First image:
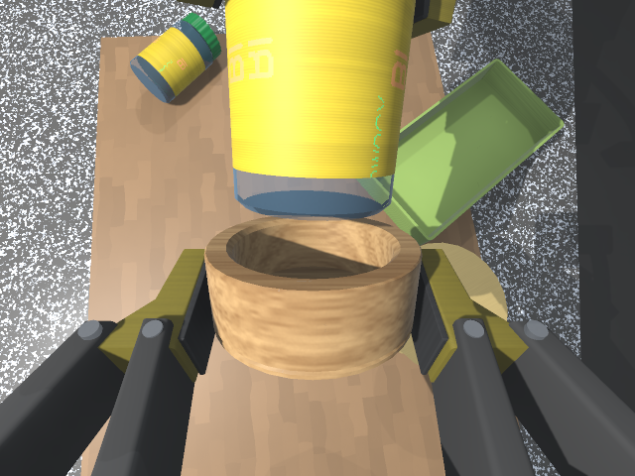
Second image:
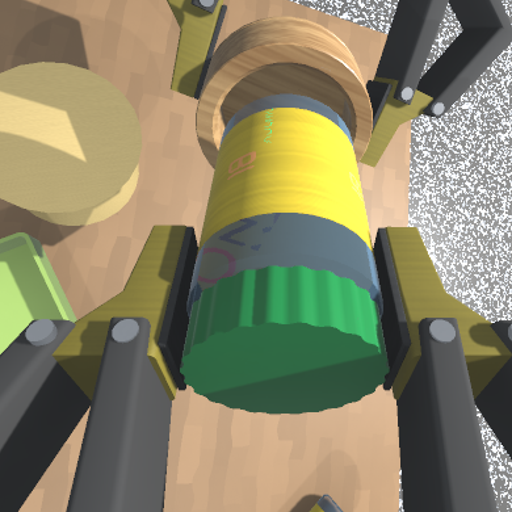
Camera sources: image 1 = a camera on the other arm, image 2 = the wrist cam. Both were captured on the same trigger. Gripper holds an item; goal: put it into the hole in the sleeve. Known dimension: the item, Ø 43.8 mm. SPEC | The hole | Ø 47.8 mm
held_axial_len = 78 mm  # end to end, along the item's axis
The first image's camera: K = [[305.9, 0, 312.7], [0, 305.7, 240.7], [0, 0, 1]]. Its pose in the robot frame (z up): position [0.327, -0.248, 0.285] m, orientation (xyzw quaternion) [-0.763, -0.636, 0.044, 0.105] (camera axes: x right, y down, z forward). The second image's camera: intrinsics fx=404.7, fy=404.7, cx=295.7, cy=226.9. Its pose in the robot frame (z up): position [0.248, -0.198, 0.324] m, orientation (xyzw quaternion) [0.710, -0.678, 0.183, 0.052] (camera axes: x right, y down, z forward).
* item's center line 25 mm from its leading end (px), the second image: (286,201)
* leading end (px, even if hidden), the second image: (286,151)
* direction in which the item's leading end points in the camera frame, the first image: [-0.04, 0.94, 0.33]
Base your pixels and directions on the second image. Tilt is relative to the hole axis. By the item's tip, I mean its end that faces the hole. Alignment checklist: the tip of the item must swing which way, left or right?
left
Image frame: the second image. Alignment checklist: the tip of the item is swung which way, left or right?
right
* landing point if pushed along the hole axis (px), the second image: (285,132)
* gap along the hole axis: 11.6 mm
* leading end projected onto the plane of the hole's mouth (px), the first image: (312,240)
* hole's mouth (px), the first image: (313,239)
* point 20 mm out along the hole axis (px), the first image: (313,172)
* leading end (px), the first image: (312,202)
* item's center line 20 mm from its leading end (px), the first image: (315,128)
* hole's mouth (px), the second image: (285,133)
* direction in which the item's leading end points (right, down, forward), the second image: [-0.01, -0.72, 0.70]
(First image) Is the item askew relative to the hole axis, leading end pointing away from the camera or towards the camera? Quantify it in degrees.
1° towards
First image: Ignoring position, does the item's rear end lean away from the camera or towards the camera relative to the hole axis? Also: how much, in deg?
1° away
